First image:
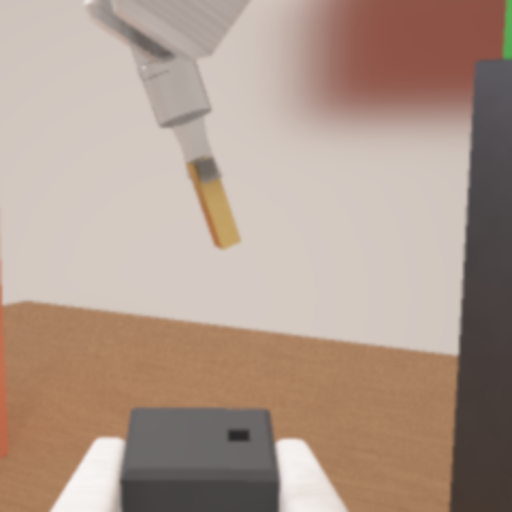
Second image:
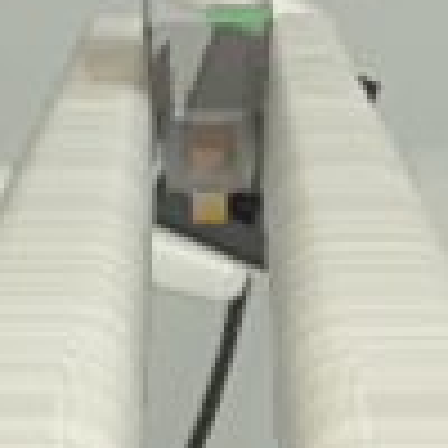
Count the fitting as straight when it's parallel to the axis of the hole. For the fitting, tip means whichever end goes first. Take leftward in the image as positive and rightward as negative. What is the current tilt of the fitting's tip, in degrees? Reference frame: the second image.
7.4°

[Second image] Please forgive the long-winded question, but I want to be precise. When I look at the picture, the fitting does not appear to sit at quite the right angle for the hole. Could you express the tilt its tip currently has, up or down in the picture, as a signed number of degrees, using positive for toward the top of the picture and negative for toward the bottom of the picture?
-17.4°

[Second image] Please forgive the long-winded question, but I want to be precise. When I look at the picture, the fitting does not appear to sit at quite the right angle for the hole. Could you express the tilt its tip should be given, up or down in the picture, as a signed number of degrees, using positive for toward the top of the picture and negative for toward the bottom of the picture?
+17.4°

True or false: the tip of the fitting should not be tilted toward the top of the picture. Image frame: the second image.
False

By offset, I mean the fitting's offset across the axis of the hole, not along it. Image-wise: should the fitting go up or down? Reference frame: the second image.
Down
